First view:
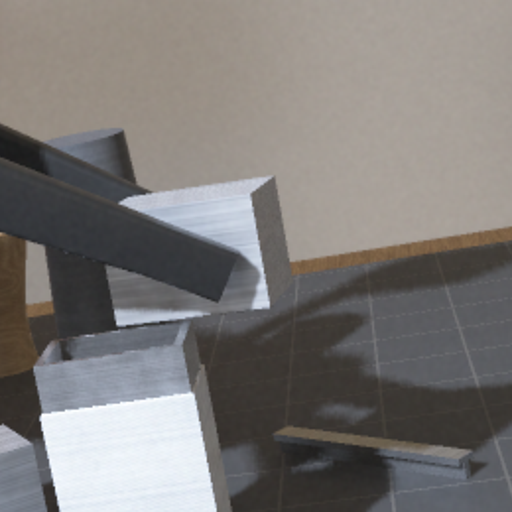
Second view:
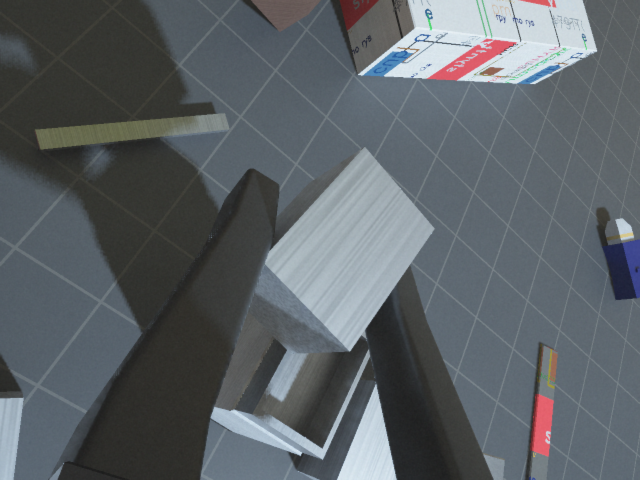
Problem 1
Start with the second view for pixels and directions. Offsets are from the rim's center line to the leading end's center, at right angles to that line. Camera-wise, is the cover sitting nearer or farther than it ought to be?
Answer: nearer
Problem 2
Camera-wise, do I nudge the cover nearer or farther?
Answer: farther
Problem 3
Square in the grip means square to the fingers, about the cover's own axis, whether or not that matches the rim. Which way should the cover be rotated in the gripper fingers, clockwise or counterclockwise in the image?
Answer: Counterclockwise
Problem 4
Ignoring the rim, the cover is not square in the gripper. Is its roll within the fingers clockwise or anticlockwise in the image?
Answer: Clockwise
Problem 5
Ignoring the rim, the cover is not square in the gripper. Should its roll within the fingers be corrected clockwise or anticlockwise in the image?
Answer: Anticlockwise
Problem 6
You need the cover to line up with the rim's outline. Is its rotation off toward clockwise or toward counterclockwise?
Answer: It's off toward clockwise.
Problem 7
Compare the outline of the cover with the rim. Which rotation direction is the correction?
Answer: Counterclockwise
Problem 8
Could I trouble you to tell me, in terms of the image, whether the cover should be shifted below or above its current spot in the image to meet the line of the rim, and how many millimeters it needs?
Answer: Below, 32.4 mm
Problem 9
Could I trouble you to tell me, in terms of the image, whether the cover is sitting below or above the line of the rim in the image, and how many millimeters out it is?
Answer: Above, 32.4 mm
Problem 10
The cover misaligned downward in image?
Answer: No
